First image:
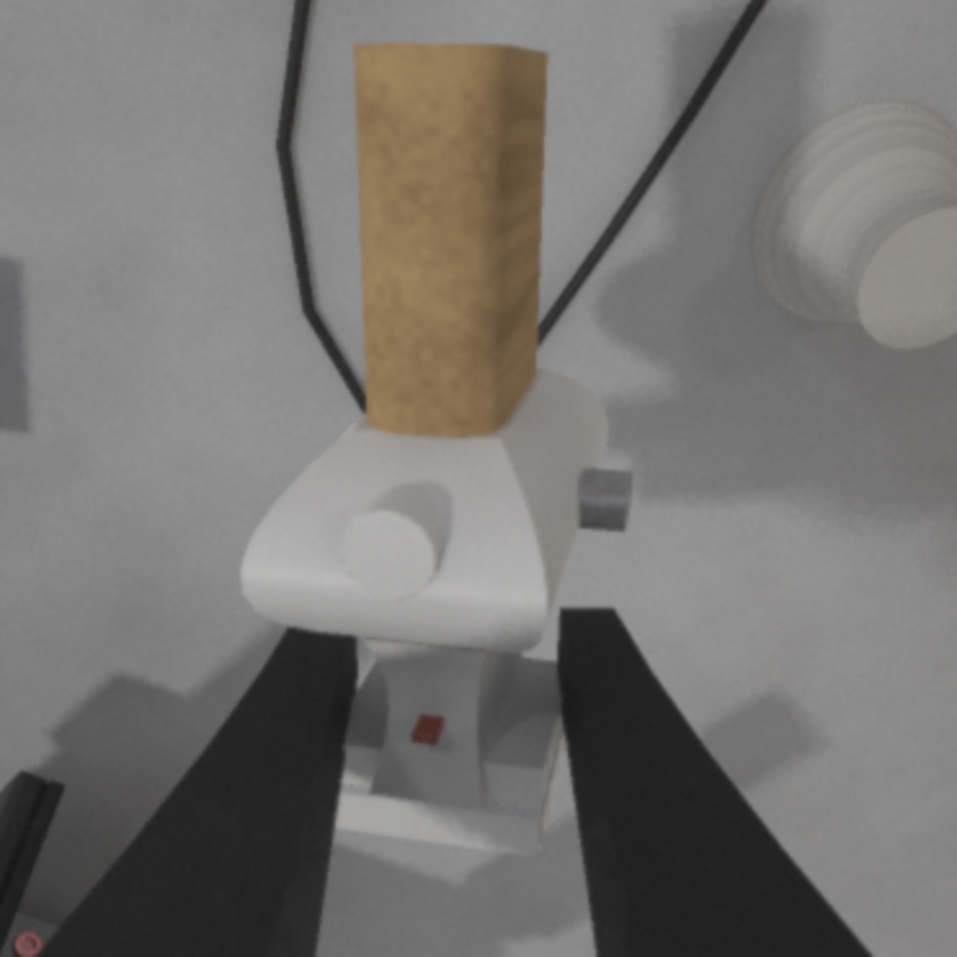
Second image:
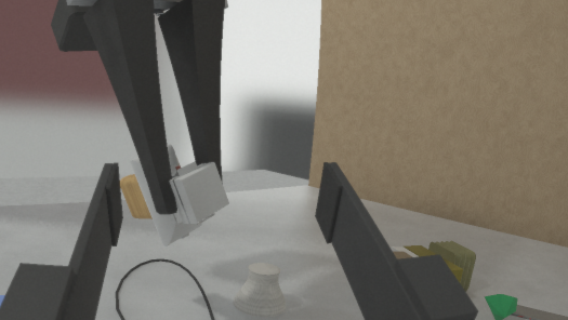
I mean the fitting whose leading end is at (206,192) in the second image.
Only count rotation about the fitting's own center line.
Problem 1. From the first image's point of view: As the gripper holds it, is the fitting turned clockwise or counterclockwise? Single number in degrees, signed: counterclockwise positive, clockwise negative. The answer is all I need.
-12

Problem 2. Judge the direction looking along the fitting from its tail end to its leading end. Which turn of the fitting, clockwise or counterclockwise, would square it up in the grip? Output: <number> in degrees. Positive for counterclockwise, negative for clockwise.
12

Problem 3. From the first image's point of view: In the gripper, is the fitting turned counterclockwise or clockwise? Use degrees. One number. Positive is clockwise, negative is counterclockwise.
12

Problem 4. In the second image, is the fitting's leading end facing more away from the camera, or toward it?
toward
